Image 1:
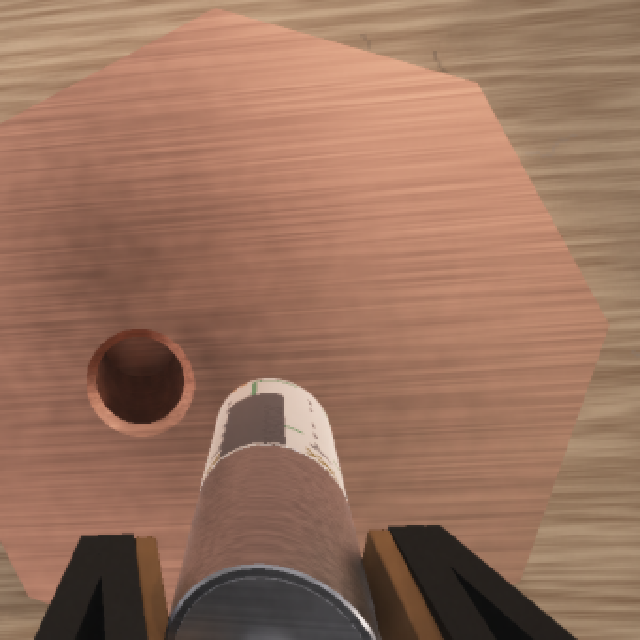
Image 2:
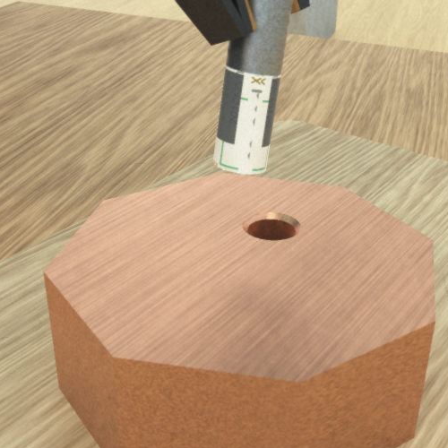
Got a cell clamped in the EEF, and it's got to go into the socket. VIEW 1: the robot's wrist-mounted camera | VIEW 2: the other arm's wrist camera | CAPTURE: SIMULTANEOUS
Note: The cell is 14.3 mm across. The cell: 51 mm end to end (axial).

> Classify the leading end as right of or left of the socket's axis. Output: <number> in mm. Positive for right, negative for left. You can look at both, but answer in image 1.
+17
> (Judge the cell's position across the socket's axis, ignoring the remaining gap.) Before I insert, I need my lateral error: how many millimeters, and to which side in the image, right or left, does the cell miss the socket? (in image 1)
17 mm, right
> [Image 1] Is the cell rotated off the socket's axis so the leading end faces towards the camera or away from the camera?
away
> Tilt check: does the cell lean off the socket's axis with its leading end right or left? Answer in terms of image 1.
right
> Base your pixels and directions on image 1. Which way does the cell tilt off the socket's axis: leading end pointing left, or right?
right
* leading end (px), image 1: (273, 433)
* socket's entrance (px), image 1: (139, 382)
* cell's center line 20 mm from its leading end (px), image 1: (272, 494)
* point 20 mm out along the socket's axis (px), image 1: (139, 422)
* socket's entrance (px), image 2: (271, 225)
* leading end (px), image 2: (239, 166)
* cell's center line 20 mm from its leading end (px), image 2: (250, 93)
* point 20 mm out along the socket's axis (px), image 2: (274, 165)
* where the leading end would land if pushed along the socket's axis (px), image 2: (237, 248)
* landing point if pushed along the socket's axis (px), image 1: (245, 379)
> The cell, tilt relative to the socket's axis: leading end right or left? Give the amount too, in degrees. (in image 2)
7° left
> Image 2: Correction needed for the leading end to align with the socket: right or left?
right
